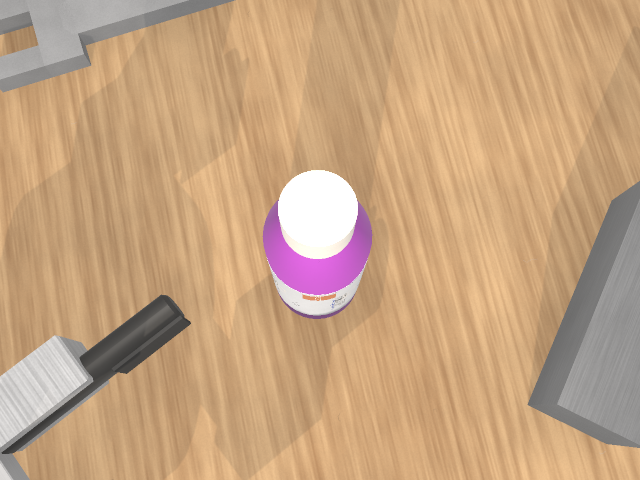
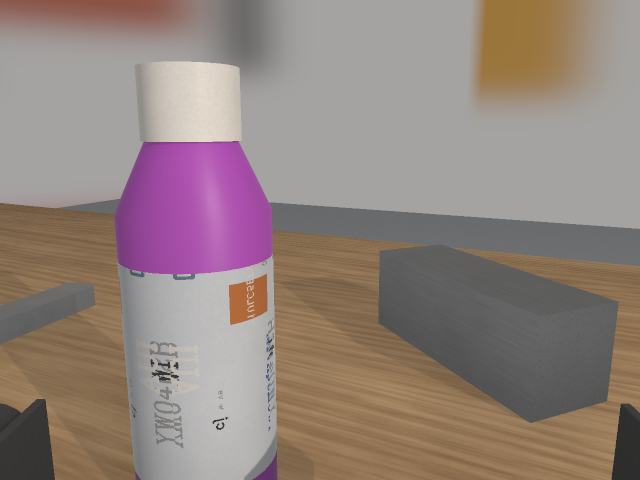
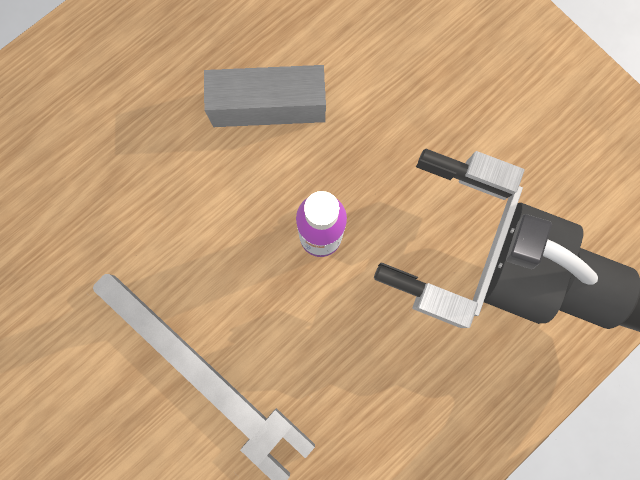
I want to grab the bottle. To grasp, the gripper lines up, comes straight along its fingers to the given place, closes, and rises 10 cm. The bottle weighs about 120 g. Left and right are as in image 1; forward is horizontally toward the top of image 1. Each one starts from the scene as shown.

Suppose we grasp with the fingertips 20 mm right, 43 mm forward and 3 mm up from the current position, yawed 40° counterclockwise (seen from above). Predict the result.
The fingers miss it, and close on air.

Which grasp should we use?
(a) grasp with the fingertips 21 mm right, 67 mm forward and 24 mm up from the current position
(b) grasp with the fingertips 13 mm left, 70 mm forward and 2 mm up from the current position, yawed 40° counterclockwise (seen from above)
(a)

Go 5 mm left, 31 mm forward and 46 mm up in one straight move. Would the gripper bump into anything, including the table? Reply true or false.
false

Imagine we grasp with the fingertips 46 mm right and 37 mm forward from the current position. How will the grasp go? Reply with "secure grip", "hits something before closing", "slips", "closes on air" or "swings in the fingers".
hits something before closing

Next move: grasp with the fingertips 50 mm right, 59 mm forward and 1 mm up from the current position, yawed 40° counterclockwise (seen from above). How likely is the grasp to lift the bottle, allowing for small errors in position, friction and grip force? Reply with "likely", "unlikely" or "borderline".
borderline
